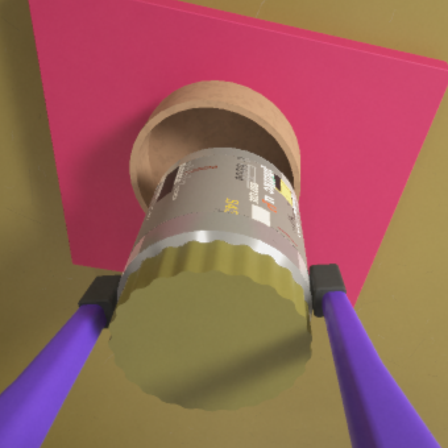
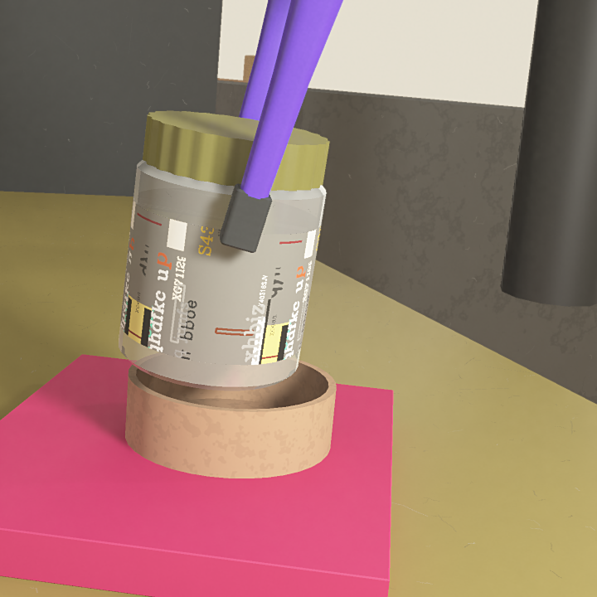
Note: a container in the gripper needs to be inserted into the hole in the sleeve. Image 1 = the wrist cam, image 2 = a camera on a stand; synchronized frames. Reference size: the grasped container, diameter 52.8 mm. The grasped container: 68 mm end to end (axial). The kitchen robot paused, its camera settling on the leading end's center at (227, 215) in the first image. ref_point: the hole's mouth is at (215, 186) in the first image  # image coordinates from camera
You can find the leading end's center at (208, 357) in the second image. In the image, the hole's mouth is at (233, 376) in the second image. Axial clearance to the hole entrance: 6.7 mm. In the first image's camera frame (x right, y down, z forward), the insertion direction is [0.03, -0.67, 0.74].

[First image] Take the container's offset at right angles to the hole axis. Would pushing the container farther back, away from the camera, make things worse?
Yes
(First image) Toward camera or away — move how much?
6 mm toward the camera.
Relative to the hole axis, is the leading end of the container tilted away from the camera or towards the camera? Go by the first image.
Away
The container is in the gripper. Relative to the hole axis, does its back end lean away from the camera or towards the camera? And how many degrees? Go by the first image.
Towards, 4.5°
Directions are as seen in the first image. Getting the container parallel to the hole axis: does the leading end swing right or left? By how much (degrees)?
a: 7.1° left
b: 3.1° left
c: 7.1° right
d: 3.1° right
d
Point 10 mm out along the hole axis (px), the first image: (211, 200)
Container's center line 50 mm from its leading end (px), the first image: (217, 303)
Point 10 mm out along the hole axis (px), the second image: (235, 344)
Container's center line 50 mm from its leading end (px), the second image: (230, 190)
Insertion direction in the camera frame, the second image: [-0.09, 0.97, 0.22]
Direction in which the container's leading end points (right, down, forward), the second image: [-0.15, 0.95, 0.28]
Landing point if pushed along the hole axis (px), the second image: (206, 379)
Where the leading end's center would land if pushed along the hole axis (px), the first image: (229, 205)
